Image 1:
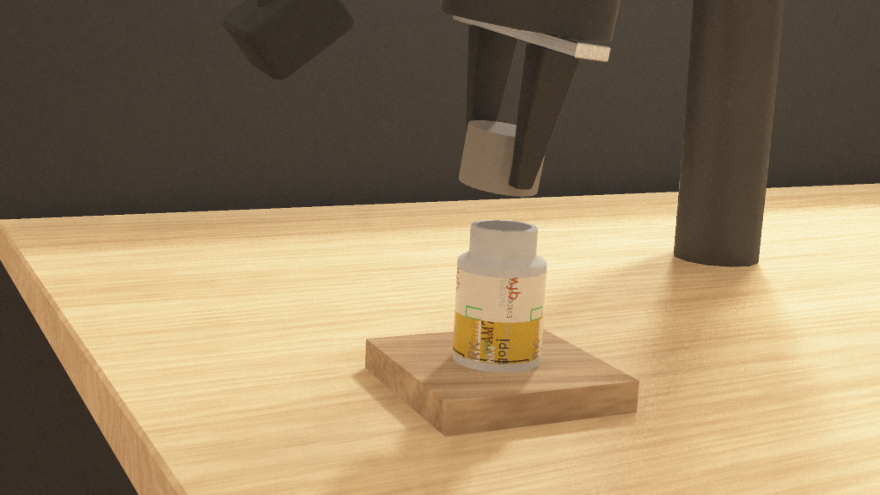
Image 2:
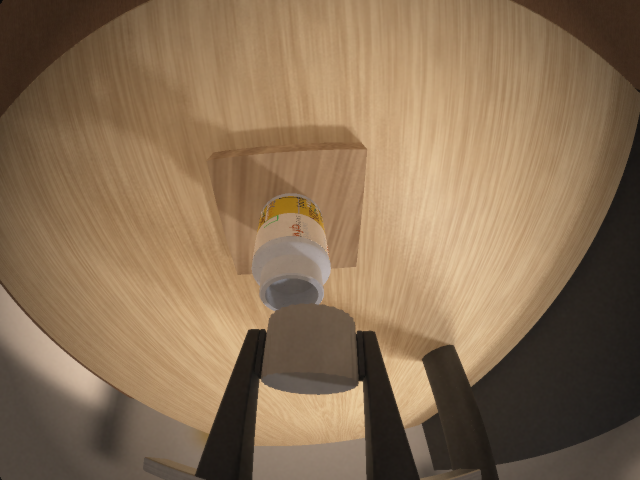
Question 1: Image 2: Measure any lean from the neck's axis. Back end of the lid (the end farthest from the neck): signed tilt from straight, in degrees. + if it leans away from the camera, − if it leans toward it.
5°
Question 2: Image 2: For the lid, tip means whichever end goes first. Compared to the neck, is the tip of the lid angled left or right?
Right.
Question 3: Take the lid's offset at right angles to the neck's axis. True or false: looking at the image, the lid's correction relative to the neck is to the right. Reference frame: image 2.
False
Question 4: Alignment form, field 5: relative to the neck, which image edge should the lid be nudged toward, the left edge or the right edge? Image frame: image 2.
Left edge
